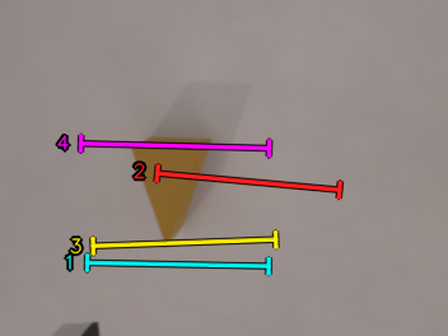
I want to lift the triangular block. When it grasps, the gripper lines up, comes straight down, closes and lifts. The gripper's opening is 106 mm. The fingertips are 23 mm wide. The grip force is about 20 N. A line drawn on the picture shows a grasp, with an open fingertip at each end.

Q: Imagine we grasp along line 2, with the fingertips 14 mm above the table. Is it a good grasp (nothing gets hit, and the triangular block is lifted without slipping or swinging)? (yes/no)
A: no
